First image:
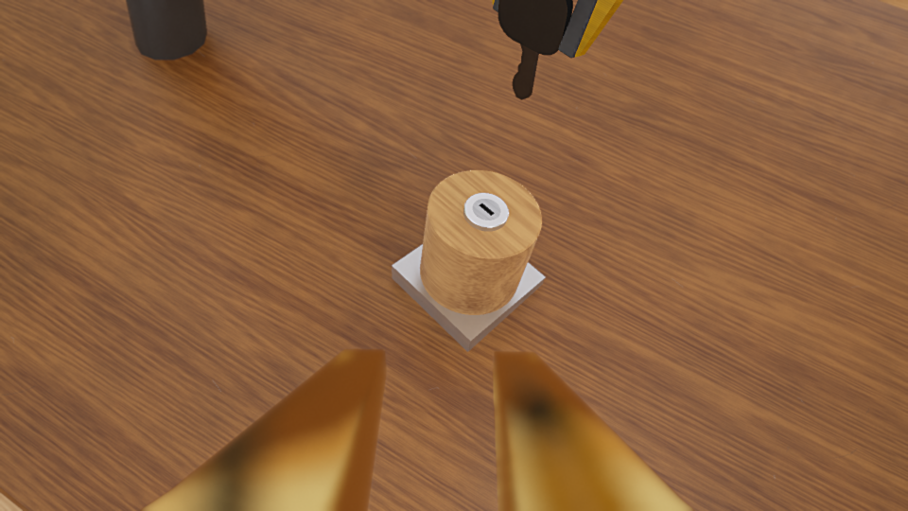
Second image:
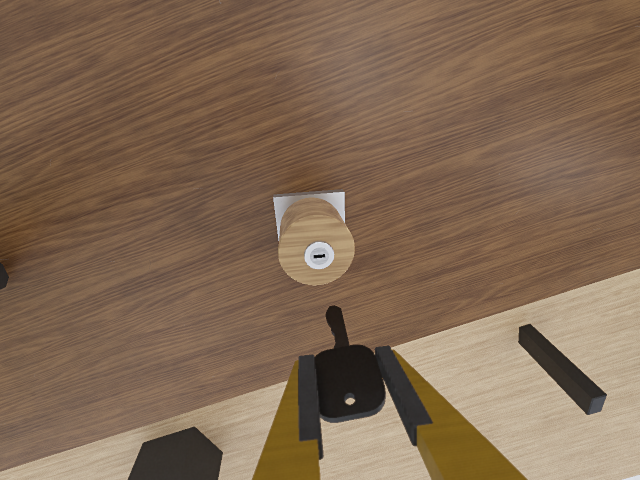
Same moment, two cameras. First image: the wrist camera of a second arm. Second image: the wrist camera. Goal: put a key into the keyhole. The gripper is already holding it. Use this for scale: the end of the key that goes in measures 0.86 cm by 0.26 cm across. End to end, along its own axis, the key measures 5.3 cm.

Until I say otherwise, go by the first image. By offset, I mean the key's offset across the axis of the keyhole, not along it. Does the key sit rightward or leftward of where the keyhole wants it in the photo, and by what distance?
Rightward, 2 mm

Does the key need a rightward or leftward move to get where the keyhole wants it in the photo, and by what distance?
Leftward, 2 mm

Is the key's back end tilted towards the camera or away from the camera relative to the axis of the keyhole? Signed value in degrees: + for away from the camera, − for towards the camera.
-6

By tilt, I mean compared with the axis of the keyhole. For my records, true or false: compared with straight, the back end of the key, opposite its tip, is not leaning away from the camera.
True

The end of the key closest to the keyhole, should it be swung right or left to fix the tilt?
It should be swung left.

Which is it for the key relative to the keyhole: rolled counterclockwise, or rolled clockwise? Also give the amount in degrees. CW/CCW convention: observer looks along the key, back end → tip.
7 degrees counterclockwise

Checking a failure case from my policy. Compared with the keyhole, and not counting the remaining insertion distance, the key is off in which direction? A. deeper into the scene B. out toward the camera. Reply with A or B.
A

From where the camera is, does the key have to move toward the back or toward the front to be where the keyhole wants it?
front
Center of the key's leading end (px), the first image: [520, 96]
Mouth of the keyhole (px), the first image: [486, 209]
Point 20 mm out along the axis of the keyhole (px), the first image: [493, 181]
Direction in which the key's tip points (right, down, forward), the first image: [-0.01, 0.52, 0.86]
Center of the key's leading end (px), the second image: [332, 307]
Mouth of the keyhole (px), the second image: [319, 256]
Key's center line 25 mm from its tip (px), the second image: [340, 348]
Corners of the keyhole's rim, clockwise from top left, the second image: [313, 255], [325, 254], [325, 257], [313, 258]
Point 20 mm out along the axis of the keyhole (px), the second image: [322, 268]
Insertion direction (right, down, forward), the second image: [-0.11, -0.38, 0.92]
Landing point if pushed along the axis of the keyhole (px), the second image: [318, 252]
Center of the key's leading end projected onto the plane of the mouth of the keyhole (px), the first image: [491, 205]

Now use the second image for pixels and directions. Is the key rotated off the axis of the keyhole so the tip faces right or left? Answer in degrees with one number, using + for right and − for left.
2

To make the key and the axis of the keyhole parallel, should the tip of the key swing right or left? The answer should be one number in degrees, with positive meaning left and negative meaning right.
2
